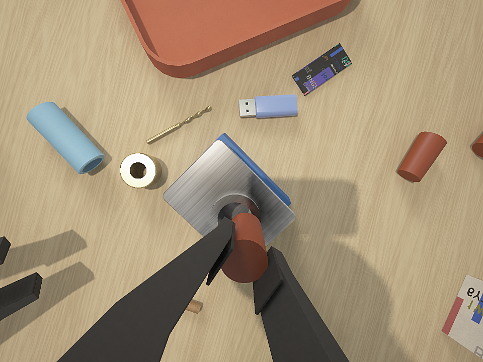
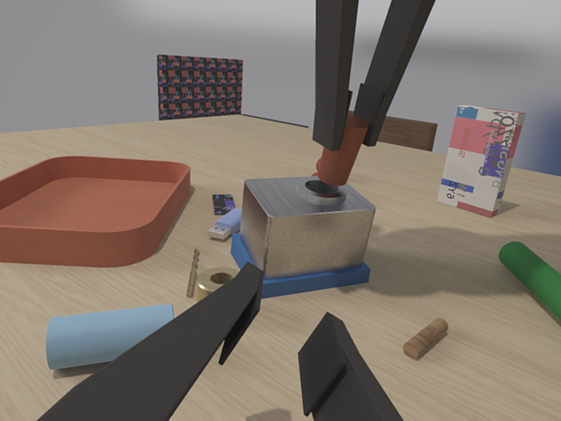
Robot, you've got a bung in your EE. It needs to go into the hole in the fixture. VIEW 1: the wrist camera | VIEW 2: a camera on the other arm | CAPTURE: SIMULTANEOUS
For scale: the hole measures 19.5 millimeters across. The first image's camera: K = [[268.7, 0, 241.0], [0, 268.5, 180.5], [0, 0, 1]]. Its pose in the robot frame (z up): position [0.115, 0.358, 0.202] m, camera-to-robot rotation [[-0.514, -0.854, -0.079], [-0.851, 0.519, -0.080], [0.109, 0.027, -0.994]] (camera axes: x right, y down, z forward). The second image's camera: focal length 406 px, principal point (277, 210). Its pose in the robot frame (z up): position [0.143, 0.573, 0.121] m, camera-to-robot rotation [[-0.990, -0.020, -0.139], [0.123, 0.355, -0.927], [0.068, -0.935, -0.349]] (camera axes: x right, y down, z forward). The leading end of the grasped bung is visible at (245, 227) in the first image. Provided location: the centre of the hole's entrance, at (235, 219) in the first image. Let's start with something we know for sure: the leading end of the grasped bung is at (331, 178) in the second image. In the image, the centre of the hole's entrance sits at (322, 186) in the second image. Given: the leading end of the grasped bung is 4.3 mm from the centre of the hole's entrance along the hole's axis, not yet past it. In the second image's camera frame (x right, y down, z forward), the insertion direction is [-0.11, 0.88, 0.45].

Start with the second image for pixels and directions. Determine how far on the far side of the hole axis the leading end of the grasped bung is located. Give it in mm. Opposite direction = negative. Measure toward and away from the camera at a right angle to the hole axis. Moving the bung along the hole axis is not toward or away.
4.5

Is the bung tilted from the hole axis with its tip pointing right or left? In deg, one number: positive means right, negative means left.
-6

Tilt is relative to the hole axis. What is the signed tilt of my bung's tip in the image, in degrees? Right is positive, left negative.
-6°

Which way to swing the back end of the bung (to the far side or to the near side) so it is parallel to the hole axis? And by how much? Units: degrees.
5° to the far side

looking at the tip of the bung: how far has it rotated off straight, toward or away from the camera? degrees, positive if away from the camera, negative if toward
+5°

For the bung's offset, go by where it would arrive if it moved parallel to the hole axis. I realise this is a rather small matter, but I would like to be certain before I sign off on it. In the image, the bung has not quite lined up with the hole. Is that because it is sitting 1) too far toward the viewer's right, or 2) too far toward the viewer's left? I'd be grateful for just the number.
1

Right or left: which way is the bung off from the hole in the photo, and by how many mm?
Right, 4.5 mm

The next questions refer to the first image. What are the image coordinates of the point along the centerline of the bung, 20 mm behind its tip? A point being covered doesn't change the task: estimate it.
(244, 245)

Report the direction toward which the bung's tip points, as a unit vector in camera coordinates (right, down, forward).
[0.03, -0.23, 0.97]

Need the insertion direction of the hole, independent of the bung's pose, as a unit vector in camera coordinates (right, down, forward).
[-0.02, -0.11, 0.99]

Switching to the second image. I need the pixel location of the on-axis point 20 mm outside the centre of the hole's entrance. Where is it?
(328, 152)

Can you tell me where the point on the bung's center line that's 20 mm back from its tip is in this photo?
(341, 146)

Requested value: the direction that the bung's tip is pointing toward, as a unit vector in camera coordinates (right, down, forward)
[-0.20, 0.82, 0.53]

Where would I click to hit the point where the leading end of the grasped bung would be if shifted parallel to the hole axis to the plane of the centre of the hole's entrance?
(330, 185)

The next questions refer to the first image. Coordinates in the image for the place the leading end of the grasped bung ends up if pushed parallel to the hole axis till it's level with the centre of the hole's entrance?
(245, 225)

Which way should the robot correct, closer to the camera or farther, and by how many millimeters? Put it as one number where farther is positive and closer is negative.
-3.6 mm

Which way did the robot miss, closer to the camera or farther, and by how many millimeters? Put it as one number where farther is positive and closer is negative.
+3.6 mm
